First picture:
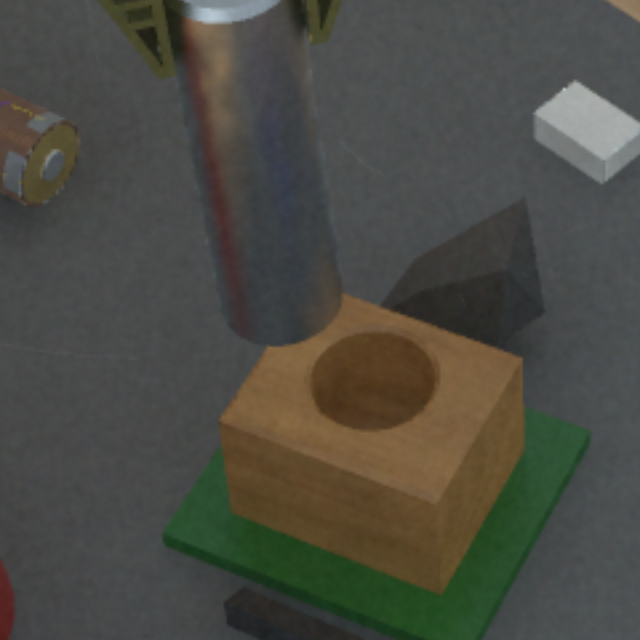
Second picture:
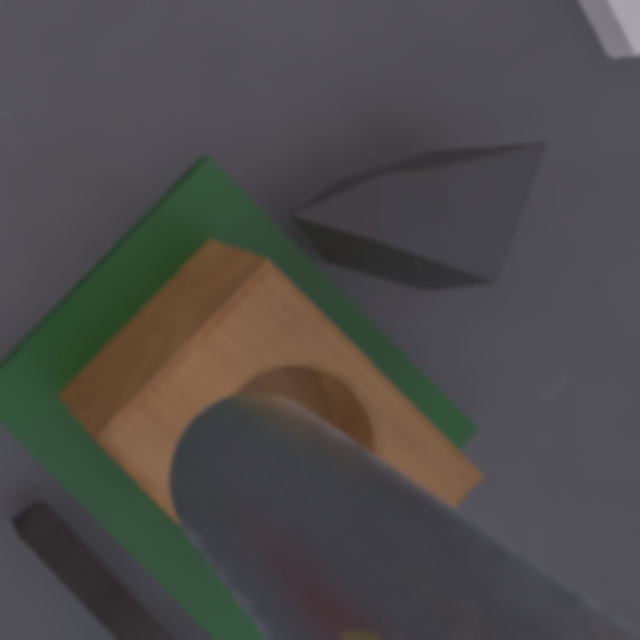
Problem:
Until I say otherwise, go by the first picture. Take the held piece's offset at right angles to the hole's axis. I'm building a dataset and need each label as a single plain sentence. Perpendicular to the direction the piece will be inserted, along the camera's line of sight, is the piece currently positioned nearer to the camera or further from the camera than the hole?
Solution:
It is positioned nearer to the camera.
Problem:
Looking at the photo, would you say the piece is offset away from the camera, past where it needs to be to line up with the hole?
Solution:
No
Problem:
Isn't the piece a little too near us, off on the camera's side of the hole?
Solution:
Yes
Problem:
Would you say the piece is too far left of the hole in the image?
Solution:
Yes
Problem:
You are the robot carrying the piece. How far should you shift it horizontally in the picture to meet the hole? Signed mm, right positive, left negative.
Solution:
+19.6 mm
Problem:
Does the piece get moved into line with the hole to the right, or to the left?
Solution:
right
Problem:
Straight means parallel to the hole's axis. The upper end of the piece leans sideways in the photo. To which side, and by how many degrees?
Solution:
Left, 2°
